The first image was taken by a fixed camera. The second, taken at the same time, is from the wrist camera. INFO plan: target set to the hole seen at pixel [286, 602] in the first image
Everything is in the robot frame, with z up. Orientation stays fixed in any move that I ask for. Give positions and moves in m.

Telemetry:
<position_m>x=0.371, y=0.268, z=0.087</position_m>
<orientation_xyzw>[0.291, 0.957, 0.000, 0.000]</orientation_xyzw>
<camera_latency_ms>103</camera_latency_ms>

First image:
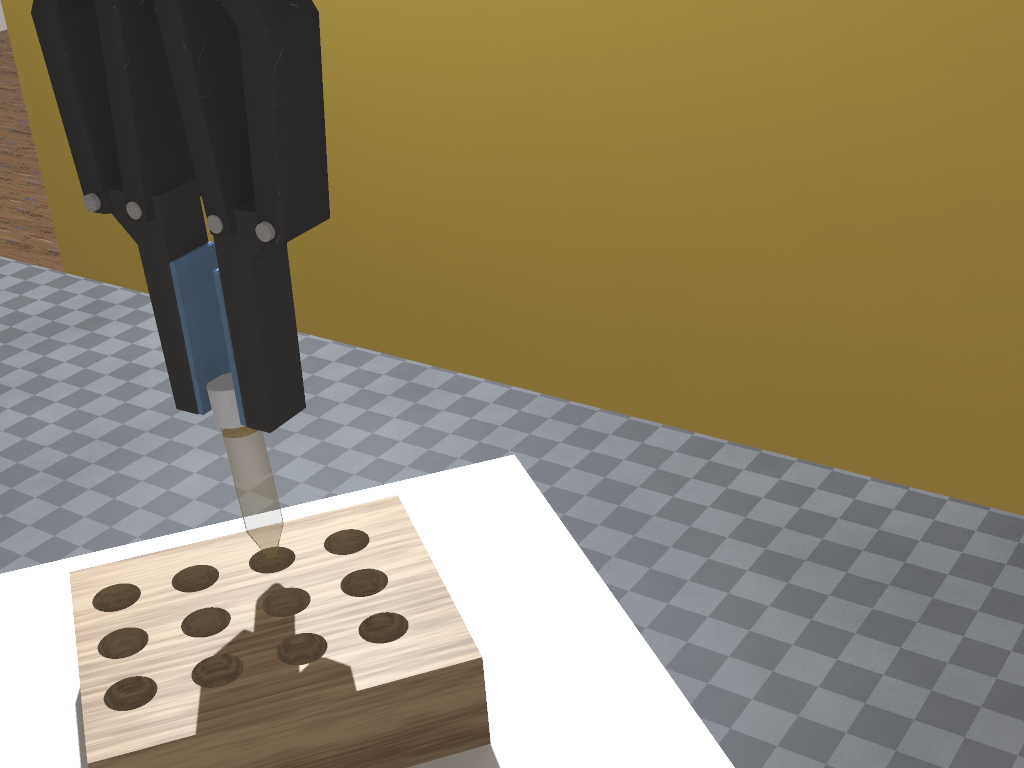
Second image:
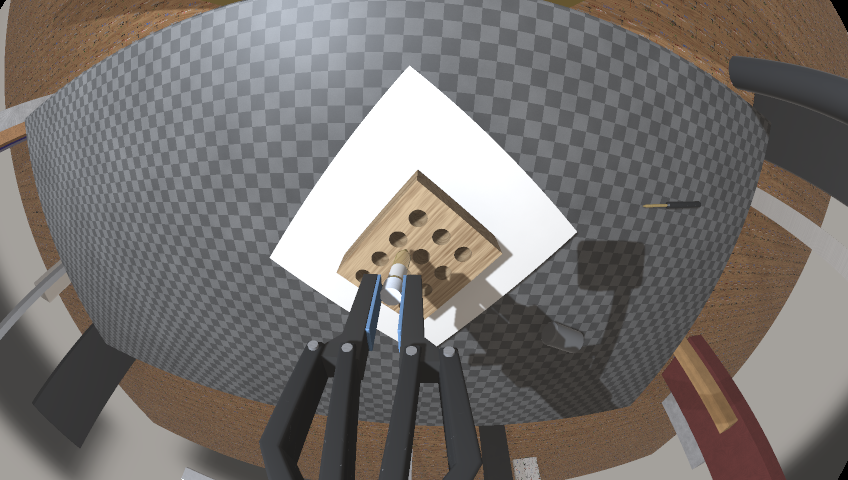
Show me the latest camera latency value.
103 ms
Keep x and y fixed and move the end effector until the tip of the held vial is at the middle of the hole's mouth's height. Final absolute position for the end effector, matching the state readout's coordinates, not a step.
x=0.371, y=0.268, z=0.081
